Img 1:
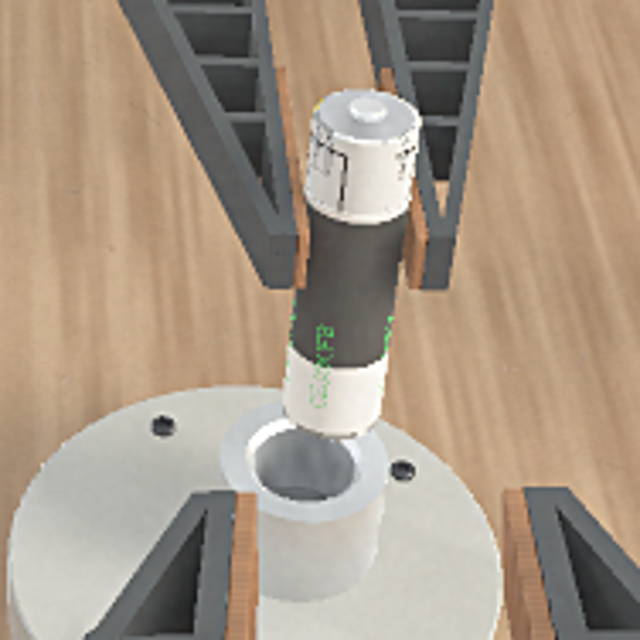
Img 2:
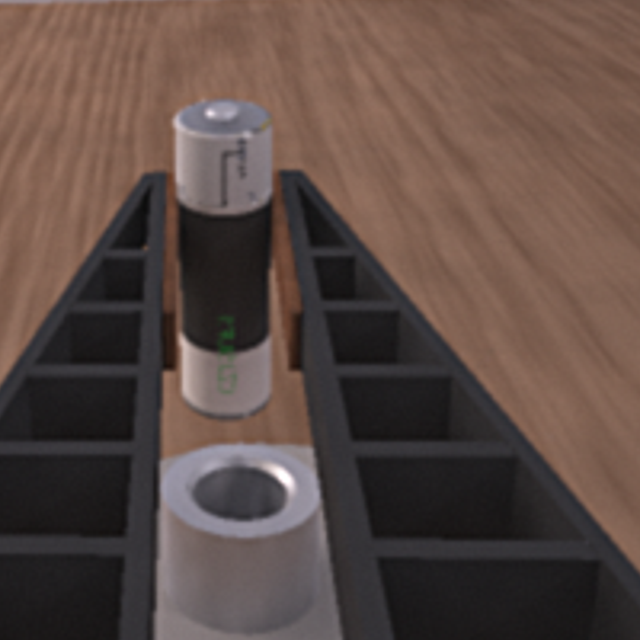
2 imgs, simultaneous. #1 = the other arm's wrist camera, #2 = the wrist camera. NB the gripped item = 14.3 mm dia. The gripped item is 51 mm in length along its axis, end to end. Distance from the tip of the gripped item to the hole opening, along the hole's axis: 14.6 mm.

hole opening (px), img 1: (304, 459)
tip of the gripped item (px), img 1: (330, 411)
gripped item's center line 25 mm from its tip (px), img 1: (347, 270)
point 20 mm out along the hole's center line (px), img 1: (317, 363)
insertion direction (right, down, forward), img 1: [-0.05, 0.72, 0.70]
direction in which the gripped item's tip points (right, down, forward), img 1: [-0.05, 0.79, 0.61]
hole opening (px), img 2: (240, 487)
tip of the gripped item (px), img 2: (226, 395)
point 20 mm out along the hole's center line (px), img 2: (240, 379)
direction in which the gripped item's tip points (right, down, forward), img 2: [0.05, 0.91, 0.41]
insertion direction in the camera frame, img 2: [0.04, 0.95, 0.30]
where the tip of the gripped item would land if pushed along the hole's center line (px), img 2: (227, 471)
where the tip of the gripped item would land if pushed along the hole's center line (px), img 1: (320, 480)
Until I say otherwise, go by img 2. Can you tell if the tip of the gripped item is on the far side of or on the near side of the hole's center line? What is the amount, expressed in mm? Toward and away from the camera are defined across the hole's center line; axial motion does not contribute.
far side, 4.4 mm
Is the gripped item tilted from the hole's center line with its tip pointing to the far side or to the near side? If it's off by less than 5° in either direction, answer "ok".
far side
